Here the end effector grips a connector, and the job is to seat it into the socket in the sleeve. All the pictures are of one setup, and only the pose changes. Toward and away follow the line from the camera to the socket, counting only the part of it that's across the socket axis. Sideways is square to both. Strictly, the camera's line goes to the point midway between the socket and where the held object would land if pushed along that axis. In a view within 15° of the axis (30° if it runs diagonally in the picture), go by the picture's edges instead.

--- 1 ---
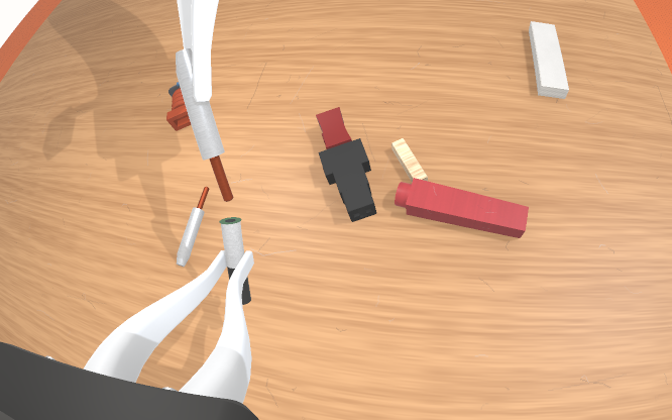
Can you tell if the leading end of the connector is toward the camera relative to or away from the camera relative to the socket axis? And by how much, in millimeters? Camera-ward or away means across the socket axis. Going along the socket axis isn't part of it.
toward, 4.3 mm
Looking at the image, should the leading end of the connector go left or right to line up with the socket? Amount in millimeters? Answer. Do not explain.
left, 0.5 mm
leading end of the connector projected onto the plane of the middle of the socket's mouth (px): [231, 223]

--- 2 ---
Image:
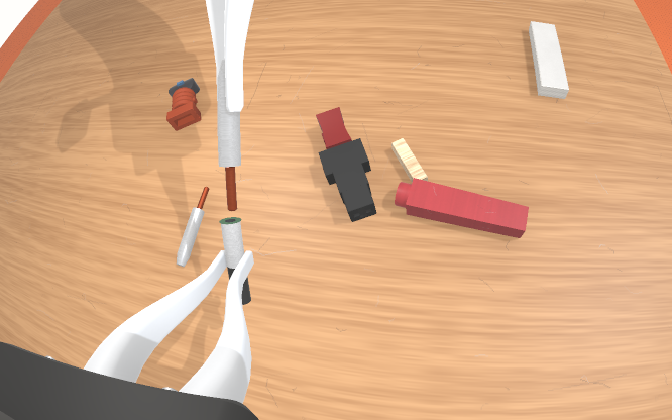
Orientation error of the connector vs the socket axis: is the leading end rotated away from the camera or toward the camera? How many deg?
toward, 2°
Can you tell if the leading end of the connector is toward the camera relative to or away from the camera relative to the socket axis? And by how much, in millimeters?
away, 0.8 mm
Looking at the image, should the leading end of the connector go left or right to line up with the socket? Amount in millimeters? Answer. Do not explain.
left, 1.4 mm
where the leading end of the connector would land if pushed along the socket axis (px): [233, 219]

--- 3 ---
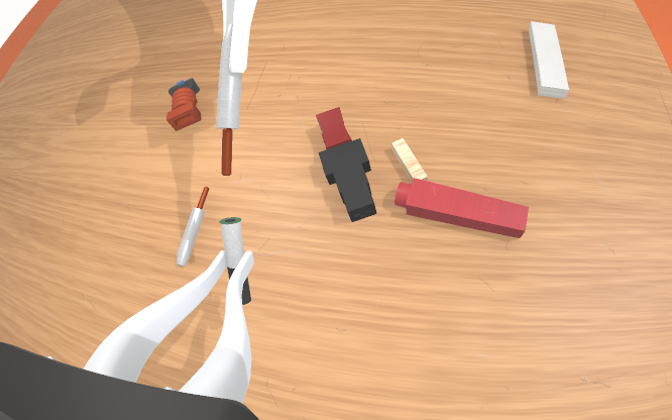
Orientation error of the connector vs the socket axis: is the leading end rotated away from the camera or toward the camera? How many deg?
toward, 6°
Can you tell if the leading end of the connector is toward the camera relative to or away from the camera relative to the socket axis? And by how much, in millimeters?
toward, 1.0 mm
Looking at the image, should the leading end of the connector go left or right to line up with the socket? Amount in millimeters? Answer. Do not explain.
left, 0.4 mm
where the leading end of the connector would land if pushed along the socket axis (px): [231, 221]

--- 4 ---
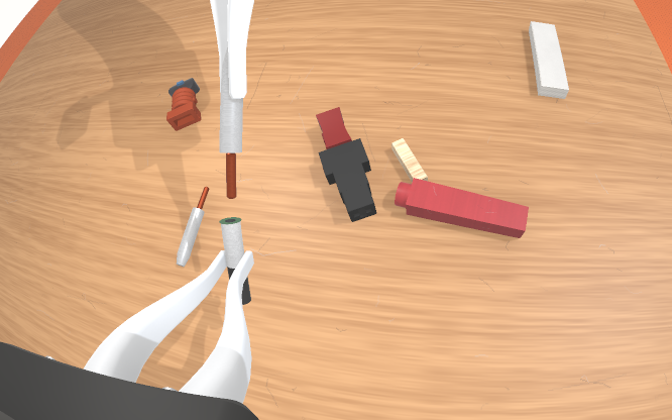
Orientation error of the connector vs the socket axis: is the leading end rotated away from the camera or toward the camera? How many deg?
toward, 3°
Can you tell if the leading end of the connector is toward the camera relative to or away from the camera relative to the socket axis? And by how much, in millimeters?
away, 0.5 mm
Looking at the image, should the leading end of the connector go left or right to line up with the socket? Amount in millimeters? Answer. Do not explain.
left, 1.5 mm
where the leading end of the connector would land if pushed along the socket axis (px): [234, 219]
